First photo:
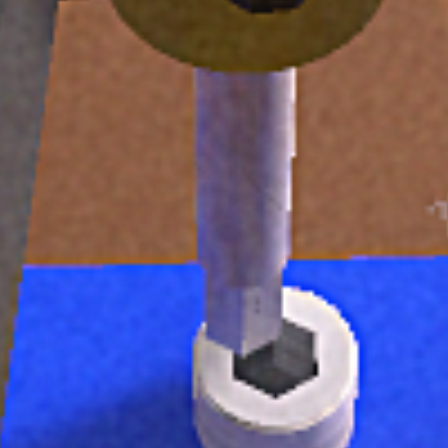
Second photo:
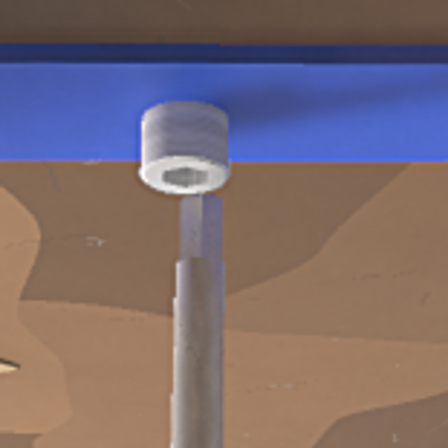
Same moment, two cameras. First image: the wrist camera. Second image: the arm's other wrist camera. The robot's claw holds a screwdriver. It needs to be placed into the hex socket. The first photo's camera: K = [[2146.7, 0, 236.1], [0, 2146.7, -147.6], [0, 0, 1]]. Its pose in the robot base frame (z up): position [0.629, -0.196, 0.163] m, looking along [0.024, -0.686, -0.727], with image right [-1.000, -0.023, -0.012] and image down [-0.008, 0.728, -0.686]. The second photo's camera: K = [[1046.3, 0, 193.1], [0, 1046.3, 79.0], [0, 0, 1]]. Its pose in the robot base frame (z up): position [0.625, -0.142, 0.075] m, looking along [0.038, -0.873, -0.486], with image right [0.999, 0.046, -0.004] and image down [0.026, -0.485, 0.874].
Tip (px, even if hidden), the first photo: (241, 320)
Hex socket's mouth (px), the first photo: (274, 355)
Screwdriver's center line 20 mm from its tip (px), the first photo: (243, 172)
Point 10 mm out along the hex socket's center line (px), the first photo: (274, 286)
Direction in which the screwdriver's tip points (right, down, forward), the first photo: [0.00, 0.69, 0.73]
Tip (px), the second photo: (201, 200)
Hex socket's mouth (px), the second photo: (184, 177)
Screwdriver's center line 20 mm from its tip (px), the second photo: (199, 335)
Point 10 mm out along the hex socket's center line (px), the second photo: (184, 241)
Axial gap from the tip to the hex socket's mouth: 3.1 mm
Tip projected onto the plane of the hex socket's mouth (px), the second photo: (201, 181)
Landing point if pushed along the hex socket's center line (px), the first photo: (242, 340)

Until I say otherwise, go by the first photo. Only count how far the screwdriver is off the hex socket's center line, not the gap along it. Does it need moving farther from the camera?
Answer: No.

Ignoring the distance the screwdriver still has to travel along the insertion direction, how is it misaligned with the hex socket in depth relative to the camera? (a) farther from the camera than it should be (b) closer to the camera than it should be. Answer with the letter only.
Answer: a

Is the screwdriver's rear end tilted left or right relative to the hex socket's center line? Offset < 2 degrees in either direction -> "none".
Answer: none

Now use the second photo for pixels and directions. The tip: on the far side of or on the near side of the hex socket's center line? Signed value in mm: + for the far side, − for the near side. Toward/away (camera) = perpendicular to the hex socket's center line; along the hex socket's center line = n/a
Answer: 1.4

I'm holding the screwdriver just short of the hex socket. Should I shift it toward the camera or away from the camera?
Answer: I should shift it toward the camera.
